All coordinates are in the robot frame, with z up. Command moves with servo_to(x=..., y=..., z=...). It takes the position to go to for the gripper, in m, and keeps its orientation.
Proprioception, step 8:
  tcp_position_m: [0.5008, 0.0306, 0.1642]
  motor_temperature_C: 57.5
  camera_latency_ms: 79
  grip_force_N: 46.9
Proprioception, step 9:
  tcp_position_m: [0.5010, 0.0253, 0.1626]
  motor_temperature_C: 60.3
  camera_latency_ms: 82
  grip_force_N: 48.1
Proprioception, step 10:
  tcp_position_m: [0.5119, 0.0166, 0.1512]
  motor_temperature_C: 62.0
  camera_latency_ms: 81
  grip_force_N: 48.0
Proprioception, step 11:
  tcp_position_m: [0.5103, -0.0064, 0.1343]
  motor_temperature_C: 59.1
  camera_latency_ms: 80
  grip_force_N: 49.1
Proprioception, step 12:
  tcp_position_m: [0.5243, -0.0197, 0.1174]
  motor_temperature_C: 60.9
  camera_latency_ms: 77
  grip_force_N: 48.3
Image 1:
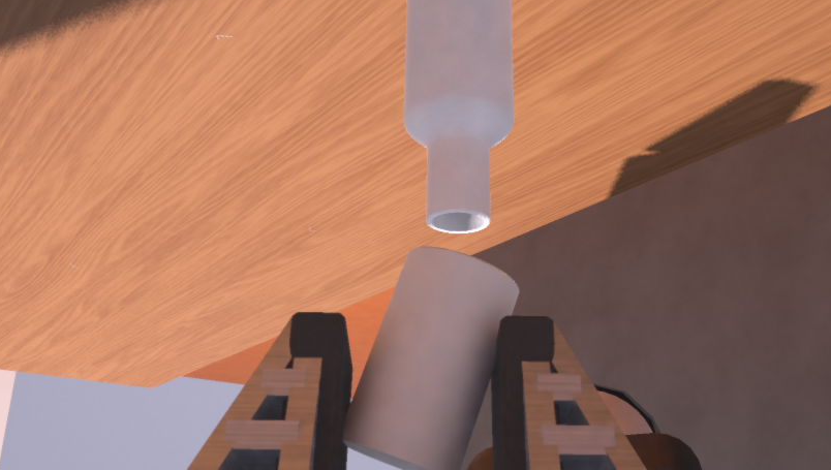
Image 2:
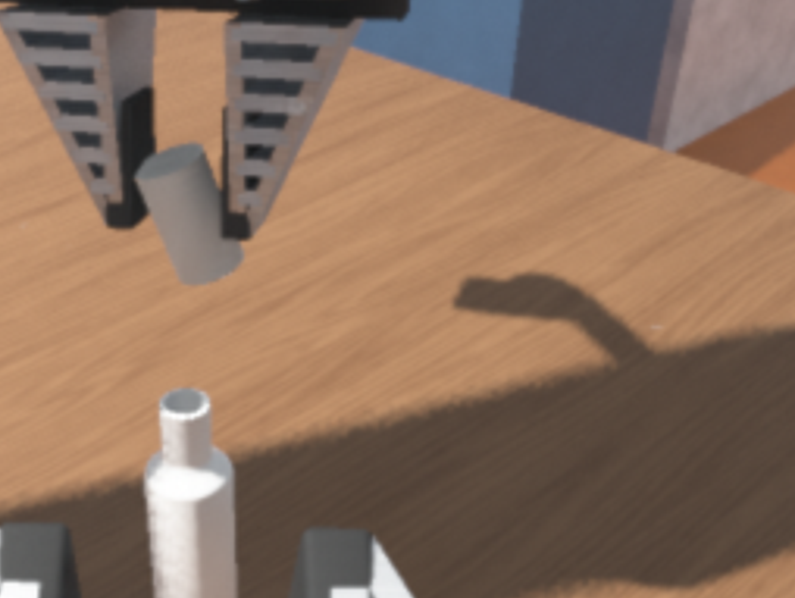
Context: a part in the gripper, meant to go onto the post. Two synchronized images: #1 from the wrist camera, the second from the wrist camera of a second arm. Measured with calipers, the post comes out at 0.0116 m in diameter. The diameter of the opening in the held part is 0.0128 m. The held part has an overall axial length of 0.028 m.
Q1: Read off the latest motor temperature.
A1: 60.9 C
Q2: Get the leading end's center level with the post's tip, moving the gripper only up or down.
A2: servo_to(x=0.5243, y=-0.0197, z=0.0987)
